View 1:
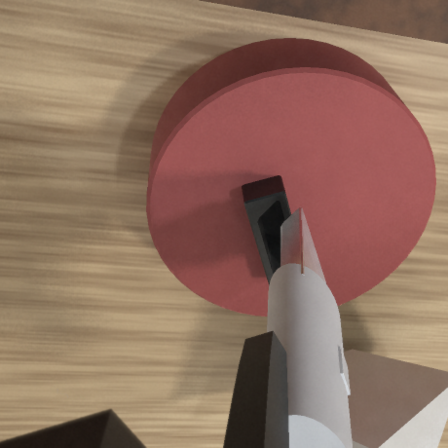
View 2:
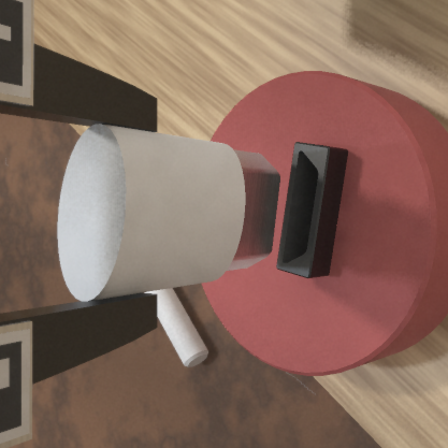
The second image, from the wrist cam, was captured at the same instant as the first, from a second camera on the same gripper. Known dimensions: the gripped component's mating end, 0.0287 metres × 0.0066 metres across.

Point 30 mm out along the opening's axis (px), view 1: [296, 326]
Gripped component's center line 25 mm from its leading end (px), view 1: [305, 323]
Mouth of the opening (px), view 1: [278, 247]
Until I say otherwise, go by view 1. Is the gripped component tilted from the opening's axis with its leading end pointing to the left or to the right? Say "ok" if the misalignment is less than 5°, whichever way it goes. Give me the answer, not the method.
Right
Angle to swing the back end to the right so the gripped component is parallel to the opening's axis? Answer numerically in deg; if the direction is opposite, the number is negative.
8.9
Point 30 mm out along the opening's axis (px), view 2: [217, 209]
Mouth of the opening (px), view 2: [301, 209]
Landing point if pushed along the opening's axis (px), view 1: [299, 235]
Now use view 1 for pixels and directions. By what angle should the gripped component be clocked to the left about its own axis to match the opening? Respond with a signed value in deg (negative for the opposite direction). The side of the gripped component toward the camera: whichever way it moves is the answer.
-2.9
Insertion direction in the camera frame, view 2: [0.58, 0.01, 0.81]
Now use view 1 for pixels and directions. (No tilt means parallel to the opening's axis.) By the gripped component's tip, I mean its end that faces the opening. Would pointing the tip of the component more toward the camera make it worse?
Yes
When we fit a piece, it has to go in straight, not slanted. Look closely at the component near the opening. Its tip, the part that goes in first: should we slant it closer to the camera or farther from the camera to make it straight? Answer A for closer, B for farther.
B
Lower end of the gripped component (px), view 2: [265, 212]
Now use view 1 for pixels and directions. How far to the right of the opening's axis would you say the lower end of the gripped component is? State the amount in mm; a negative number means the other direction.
6.0
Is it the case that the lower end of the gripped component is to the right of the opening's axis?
Yes
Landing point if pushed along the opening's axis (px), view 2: [281, 212]
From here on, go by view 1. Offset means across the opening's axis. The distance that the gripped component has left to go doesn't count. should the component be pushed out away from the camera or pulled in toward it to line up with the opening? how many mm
pushed out away from the camera, 2.0 mm
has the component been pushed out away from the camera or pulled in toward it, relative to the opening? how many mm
pulled in toward the camera, 2.0 mm
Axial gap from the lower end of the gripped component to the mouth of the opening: 6.5 mm
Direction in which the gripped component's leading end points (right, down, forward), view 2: [0.44, 0.01, 0.90]
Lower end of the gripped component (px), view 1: [303, 250]
